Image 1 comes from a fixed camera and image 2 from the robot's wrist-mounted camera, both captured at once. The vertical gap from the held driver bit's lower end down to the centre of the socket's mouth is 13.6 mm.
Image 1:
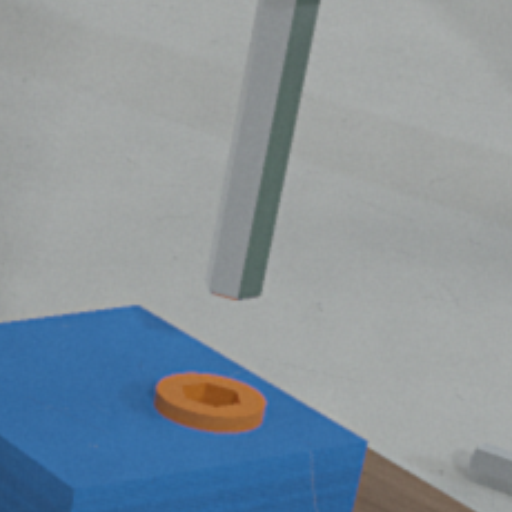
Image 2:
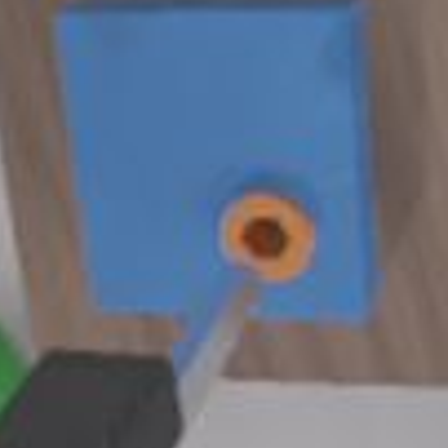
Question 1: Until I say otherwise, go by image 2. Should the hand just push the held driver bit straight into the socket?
Yes. It's lined up and straight, so guide it straight in.
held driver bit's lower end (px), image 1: [232, 291]
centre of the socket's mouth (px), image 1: [211, 394]
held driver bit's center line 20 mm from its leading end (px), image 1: [263, 131]
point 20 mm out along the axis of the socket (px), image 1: [240, 241]
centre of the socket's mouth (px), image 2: [265, 238]
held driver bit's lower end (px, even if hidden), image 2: [242, 280]
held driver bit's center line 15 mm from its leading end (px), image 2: [210, 334]
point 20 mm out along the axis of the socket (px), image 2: [227, 302]
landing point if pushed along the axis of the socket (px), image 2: [266, 238]
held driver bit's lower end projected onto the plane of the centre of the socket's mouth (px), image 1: [212, 394]
